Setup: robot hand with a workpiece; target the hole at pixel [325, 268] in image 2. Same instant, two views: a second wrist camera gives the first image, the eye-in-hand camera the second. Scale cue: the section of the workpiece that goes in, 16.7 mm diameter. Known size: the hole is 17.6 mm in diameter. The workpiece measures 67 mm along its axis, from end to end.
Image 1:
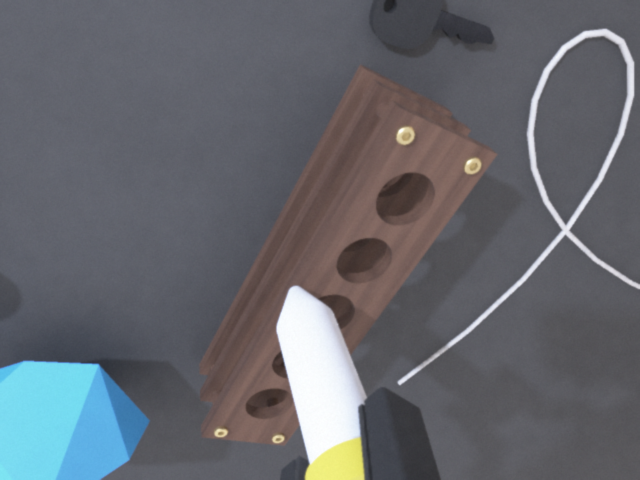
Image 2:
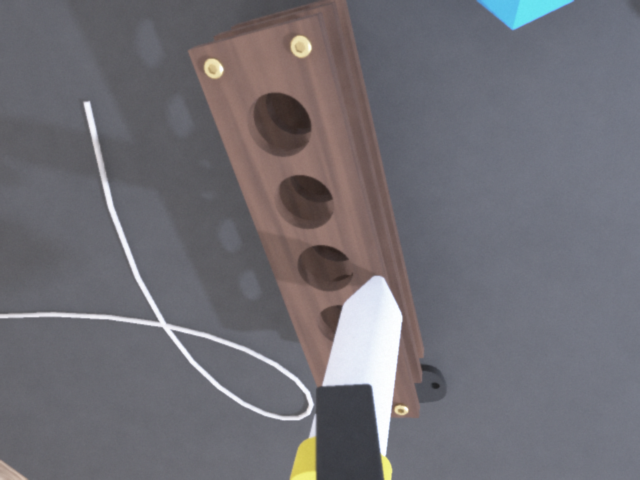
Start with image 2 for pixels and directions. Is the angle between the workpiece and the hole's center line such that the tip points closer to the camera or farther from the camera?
Closer
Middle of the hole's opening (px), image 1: [328, 314]
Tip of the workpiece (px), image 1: [295, 291]
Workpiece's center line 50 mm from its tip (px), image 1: [340, 430]
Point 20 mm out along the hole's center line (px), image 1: [344, 362]
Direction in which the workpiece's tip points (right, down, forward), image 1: [-0.24, -0.55, 0.80]
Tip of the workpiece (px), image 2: [377, 281]
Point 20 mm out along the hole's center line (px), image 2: [309, 311]
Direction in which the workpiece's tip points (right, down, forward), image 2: [0.21, -0.58, 0.78]
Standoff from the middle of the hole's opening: 0 mm
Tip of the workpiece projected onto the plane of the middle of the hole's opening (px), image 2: [378, 280]
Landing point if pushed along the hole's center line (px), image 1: [295, 290]
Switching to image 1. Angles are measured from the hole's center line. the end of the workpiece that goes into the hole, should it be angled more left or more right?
right
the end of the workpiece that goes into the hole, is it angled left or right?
left
